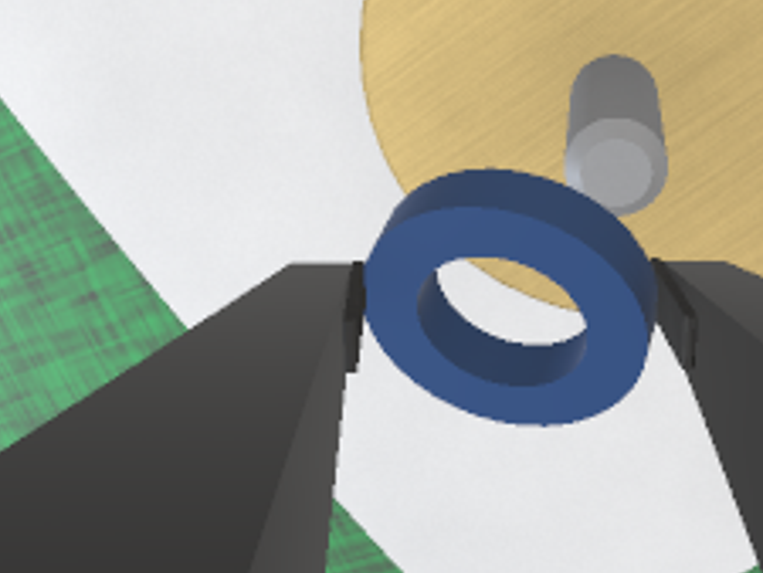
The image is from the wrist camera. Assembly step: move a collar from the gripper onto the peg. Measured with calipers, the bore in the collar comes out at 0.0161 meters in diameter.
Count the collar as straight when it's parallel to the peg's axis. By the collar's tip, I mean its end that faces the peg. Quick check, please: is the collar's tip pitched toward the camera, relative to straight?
Yes
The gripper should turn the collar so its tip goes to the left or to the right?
So the tip goes to the left.
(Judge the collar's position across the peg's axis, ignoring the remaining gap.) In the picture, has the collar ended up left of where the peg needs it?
Yes
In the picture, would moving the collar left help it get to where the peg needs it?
No
